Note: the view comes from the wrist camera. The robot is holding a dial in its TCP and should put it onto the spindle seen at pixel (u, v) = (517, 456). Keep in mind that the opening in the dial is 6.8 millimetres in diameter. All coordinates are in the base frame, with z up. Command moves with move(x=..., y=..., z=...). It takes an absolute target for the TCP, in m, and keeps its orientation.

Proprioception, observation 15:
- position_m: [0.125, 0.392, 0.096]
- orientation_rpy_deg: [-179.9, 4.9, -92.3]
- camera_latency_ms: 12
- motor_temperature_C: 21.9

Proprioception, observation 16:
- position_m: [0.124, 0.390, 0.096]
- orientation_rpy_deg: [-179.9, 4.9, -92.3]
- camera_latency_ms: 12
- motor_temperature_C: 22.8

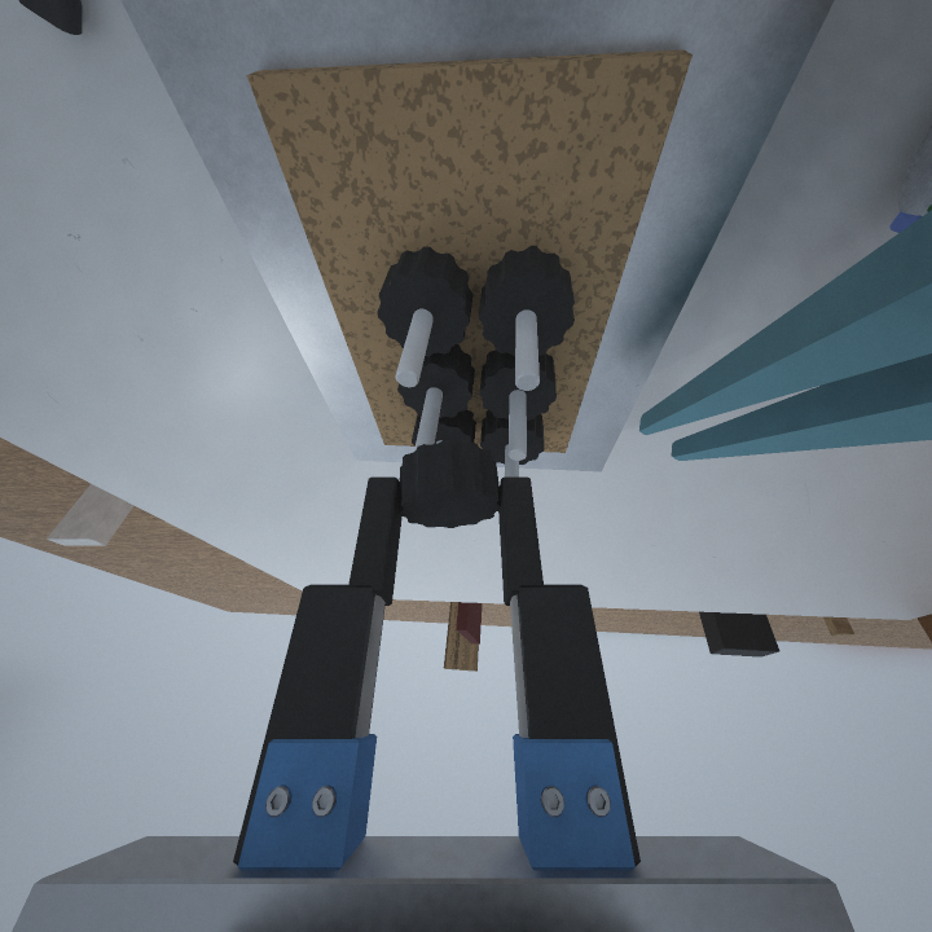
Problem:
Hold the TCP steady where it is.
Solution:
move(x=0.124, y=0.390, z=0.096)
